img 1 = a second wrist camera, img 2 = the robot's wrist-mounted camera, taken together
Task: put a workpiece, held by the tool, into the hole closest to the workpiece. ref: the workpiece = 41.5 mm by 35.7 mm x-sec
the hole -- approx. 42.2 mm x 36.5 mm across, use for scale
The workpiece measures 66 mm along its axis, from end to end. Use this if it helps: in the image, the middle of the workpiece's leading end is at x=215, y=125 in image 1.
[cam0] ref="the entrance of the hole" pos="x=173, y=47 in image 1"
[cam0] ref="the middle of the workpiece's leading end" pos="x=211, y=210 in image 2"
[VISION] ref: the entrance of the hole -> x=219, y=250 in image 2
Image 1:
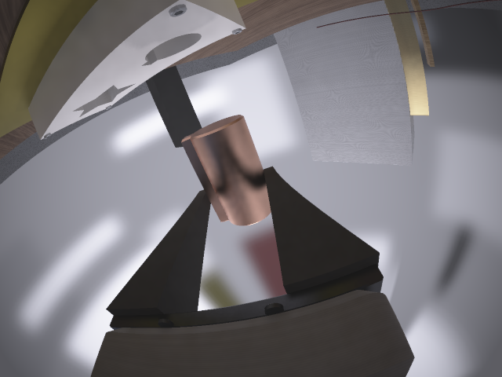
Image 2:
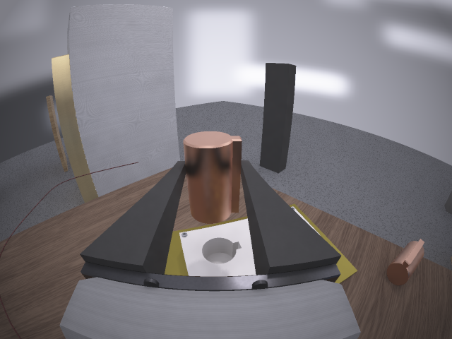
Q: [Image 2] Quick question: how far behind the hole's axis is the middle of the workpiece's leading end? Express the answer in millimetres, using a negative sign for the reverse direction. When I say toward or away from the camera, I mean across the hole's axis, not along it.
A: -0.8
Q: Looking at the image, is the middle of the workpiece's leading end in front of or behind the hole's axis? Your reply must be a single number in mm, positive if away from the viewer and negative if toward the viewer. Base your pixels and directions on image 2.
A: -0.8
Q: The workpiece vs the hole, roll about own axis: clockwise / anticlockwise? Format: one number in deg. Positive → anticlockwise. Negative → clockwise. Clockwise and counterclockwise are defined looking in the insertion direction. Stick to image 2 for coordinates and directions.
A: -17
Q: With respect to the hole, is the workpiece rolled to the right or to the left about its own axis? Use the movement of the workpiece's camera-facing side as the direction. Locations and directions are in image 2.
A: left
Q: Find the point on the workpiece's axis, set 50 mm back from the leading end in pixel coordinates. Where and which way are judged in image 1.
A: x=244, y=192
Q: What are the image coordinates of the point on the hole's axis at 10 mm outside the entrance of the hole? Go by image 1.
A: x=178, y=61
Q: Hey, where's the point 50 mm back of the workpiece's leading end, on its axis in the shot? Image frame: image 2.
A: x=208, y=158
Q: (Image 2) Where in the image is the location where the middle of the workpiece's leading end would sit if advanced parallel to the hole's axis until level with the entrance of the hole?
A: x=213, y=250
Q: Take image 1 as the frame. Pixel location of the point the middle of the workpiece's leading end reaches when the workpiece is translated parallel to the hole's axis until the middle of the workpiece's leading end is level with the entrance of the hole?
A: x=182, y=42
